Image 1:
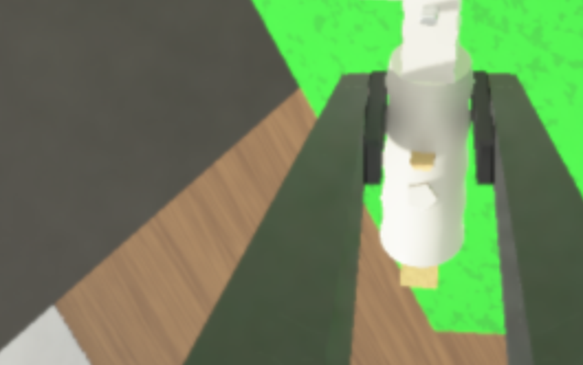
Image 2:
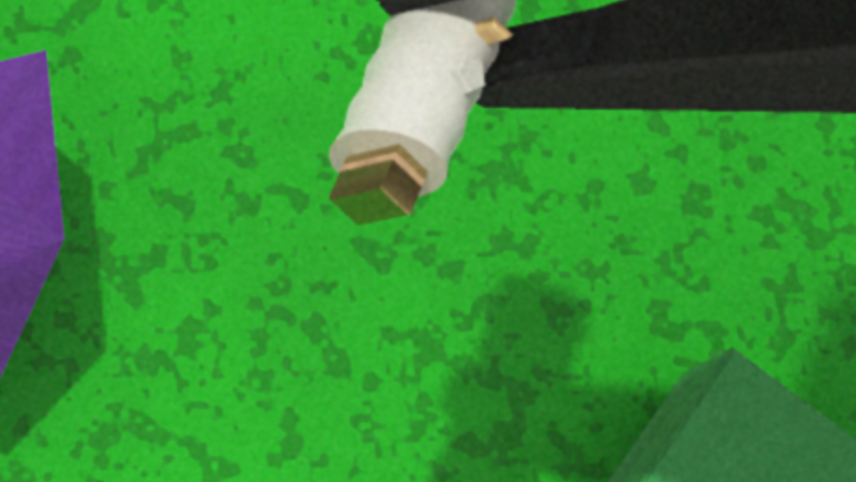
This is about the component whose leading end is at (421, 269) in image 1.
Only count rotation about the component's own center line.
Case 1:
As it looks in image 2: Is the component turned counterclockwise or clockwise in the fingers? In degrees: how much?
5 deg counterclockwise

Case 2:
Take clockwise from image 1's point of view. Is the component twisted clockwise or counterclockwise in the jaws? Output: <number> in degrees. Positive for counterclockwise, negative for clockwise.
-5
